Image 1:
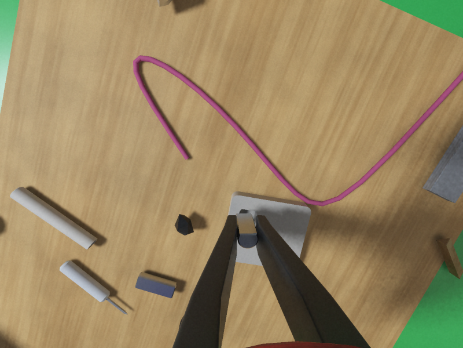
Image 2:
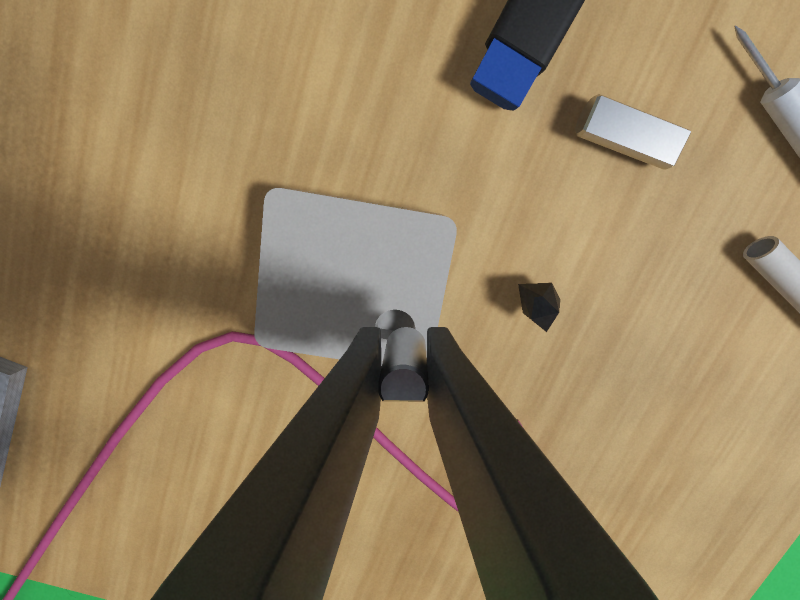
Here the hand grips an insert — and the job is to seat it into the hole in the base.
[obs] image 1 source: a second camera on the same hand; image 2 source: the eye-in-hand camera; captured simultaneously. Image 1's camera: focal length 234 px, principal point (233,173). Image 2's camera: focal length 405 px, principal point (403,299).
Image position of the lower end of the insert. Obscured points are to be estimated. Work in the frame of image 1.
(243,217)
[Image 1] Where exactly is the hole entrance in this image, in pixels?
(247,215)
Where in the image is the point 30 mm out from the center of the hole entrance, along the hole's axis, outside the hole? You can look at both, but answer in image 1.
(250,230)
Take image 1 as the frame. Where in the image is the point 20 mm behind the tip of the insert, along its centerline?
(245,228)
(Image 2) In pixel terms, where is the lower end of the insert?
(406,345)
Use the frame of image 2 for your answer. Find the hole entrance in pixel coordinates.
(395,329)
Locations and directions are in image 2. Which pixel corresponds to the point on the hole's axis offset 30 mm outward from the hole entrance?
(392,360)
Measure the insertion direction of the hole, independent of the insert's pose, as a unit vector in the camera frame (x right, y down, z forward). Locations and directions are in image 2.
[0.01, -0.27, 0.96]
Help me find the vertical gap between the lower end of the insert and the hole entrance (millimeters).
10.9
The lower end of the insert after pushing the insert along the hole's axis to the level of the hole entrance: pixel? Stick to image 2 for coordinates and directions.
(406,334)
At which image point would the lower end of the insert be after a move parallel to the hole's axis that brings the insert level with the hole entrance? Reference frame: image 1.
(242,212)
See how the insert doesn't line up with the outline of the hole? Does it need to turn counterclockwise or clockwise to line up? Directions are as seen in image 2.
clockwise
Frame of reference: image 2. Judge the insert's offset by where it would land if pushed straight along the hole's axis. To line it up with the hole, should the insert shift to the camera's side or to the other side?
the camera's side
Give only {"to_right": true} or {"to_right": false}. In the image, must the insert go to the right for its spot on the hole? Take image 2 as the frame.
{"to_right": false}
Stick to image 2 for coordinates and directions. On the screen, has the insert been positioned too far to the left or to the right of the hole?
It has been positioned too far to the right.
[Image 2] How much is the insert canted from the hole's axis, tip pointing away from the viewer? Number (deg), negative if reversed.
2
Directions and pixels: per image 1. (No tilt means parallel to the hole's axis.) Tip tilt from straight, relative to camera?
2° toward the camera.
